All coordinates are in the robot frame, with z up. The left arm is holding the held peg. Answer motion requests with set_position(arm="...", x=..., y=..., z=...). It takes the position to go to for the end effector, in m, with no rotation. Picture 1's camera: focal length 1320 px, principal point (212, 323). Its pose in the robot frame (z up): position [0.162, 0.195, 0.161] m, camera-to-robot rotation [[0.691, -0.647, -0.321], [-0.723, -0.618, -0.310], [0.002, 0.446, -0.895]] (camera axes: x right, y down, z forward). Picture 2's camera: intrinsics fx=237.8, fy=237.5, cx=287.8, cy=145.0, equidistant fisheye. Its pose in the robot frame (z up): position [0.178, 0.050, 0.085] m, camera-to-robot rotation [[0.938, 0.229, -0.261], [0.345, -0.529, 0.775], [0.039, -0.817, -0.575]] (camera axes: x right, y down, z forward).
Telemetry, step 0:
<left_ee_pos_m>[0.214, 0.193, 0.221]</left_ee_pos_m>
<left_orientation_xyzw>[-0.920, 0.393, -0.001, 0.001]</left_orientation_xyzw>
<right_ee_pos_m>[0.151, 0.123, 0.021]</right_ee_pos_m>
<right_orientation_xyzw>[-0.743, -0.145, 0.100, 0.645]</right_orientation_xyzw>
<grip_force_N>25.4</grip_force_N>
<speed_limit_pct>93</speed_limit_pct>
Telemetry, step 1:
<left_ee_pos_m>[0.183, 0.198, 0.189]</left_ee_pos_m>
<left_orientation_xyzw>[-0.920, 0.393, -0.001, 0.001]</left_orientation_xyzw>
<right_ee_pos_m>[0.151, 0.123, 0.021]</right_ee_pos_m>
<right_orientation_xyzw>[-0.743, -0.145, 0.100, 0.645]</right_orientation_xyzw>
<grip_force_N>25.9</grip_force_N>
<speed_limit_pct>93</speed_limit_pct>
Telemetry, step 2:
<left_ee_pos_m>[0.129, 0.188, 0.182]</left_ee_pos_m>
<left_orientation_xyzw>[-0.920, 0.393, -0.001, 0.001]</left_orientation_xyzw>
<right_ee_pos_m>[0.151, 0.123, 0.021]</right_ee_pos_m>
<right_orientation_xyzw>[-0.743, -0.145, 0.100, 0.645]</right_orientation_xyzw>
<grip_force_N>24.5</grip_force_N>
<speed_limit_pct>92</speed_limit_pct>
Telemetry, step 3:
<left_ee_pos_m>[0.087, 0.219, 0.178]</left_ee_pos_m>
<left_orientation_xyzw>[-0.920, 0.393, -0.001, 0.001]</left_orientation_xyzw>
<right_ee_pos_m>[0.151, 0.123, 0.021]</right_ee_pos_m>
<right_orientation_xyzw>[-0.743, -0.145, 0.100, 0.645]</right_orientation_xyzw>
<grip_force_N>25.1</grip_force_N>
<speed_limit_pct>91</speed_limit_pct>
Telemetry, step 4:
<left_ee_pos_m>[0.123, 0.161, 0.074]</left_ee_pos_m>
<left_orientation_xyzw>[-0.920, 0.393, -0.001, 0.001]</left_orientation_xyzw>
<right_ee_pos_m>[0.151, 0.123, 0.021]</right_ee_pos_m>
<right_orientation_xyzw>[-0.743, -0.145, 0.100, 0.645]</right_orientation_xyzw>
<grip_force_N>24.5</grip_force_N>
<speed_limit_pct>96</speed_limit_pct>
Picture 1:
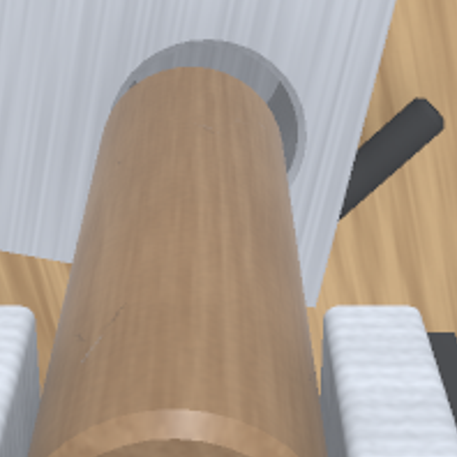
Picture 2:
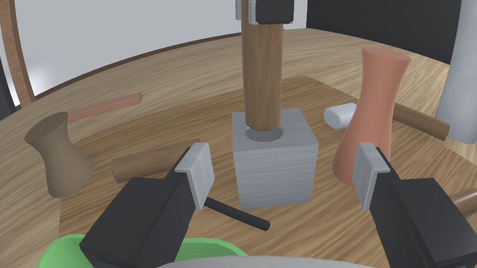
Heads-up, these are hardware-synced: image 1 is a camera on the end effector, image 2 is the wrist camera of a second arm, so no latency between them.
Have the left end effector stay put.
set_position(arm="left", x=0.123, y=0.161, z=0.074)
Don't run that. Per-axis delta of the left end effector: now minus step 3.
[0.036, -0.058, -0.104]
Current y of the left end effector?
0.161
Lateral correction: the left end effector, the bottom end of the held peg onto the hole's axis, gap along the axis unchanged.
set_position(arm="left", x=0.124, y=0.160, z=0.074)
